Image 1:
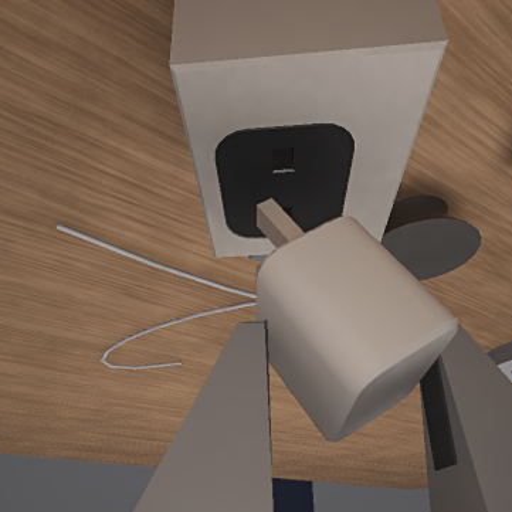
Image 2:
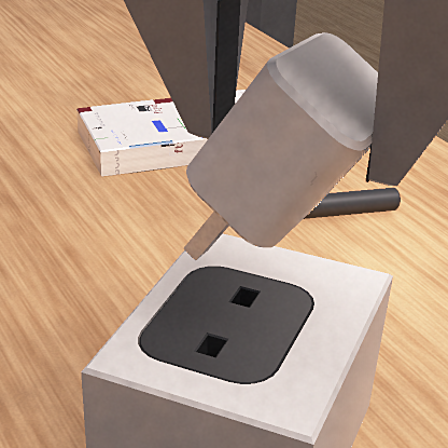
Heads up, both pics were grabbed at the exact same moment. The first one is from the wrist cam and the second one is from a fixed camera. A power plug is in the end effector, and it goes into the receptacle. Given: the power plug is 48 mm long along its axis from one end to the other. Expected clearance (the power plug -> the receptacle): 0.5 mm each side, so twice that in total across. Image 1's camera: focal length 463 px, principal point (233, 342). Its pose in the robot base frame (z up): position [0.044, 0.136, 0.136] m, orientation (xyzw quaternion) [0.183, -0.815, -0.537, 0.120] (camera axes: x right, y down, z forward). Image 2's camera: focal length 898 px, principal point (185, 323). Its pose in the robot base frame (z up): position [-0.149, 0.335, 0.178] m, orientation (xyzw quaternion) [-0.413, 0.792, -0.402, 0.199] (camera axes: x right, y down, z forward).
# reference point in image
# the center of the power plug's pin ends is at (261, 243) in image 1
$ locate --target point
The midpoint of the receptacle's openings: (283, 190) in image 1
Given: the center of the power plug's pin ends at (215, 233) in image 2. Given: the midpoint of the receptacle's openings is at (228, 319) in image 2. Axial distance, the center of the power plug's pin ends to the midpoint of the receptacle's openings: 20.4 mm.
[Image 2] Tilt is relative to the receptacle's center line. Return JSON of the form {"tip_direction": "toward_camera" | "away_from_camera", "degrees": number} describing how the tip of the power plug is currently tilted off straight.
{"tip_direction": "away_from_camera", "degrees": 9}

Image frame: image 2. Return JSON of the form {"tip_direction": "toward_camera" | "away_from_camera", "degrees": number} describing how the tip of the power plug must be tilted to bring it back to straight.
{"tip_direction": "toward_camera", "degrees": 9}
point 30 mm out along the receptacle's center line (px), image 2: (234, 212)

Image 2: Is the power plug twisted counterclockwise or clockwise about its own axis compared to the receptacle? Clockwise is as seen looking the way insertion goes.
clockwise
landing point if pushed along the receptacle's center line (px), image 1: (260, 179)

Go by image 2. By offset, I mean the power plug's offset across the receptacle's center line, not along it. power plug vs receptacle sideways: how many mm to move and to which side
4.2 mm, right
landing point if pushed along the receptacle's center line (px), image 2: (212, 303)

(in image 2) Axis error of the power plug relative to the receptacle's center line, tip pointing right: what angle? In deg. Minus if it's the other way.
-31
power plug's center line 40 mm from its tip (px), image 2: (319, 111)
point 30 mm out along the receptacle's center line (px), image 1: (288, 285)

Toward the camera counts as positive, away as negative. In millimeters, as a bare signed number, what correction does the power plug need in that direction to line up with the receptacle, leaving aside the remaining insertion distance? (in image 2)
6.6

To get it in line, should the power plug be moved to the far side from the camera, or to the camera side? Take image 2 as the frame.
To the camera side, 6.6 mm.
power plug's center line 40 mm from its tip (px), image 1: (364, 363)
